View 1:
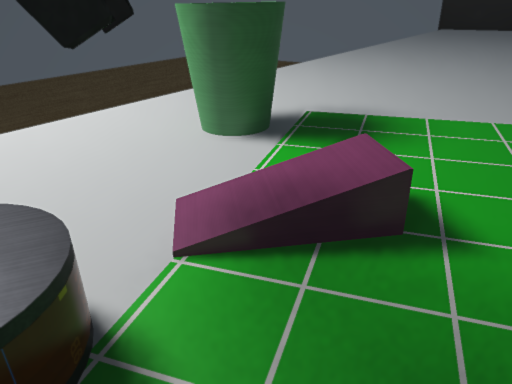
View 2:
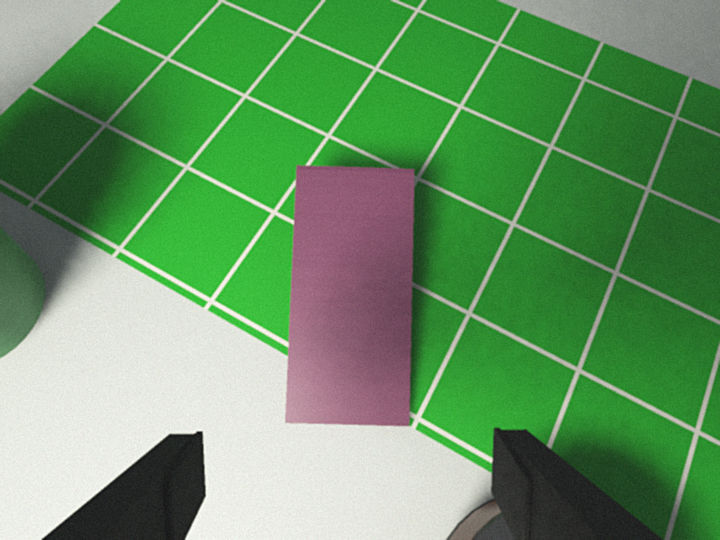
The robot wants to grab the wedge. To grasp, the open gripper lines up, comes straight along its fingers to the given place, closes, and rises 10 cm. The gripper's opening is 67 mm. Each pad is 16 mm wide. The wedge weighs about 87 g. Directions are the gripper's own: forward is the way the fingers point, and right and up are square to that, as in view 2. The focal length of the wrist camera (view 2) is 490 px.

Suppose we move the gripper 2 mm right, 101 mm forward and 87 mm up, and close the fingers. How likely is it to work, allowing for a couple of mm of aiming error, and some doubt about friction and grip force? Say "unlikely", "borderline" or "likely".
unlikely
